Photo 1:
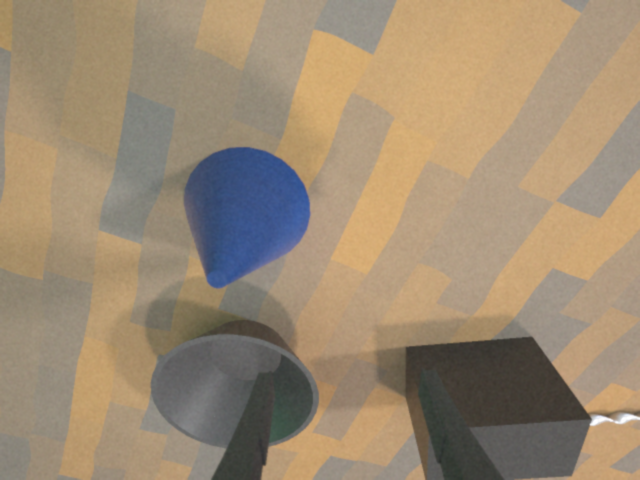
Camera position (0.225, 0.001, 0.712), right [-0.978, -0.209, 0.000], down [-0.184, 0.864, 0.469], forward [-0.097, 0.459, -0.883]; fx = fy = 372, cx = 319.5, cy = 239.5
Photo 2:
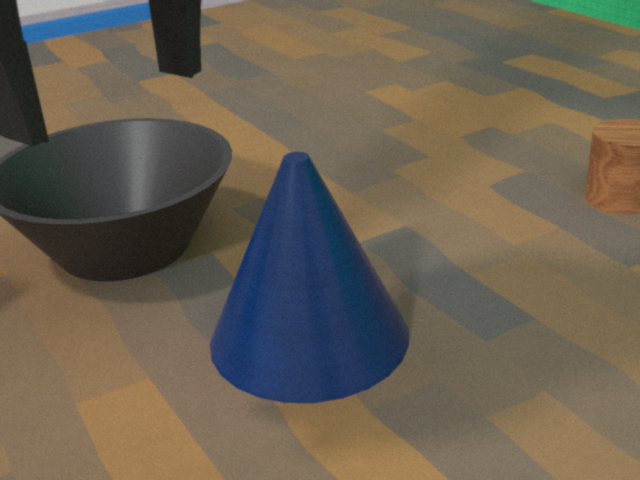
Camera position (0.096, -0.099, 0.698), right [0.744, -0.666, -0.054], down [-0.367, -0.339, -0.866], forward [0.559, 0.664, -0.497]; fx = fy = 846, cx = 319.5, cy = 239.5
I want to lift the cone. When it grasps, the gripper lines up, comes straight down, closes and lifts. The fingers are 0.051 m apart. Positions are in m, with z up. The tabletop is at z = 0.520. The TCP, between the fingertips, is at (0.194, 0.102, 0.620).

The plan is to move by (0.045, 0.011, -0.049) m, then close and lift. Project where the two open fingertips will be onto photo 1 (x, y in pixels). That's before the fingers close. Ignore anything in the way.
(186, 300) and (295, 298)

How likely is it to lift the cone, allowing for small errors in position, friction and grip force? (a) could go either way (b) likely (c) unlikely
c
